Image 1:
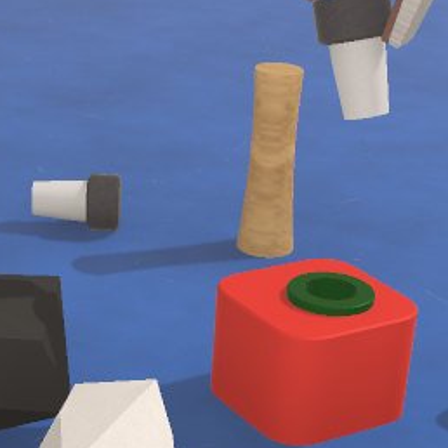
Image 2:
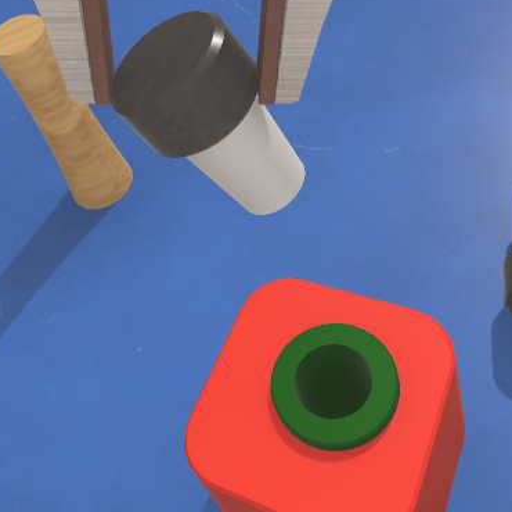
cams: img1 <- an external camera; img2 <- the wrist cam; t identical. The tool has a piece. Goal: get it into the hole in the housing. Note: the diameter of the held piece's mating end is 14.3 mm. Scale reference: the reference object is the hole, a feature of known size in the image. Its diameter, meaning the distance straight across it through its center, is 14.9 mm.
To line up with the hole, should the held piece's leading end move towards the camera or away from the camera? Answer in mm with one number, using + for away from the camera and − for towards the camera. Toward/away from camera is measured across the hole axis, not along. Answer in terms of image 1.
-11.0
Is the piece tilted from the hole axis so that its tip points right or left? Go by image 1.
right
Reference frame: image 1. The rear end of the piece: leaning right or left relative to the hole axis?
left
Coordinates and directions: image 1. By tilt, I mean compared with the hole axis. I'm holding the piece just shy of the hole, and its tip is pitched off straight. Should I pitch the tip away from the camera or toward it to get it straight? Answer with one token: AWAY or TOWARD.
AWAY
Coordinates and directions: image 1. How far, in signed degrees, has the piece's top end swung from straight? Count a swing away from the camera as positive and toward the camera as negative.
+11°
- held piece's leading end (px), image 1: [366, 115]
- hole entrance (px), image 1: [331, 288]
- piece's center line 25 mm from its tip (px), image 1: [353, 17]
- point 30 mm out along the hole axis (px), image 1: [342, 183]
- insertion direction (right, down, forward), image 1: [-0.07, 0.86, 0.51]
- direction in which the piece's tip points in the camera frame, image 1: [0.17, 0.93, 0.32]
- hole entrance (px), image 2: [332, 380]
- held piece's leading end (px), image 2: [272, 184]
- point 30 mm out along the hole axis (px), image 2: [301, 297]
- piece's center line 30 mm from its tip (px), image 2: [165, 62]
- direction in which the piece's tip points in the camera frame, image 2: [0.56, 0.64, 0.53]
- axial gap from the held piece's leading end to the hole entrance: 45.4 mm
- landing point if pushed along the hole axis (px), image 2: [322, 325]
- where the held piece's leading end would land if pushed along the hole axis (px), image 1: [347, 275]
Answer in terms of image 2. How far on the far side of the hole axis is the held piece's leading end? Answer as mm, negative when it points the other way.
11.7
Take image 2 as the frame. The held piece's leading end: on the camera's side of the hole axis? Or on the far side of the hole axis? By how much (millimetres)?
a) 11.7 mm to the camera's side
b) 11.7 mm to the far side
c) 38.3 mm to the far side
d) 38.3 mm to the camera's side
b
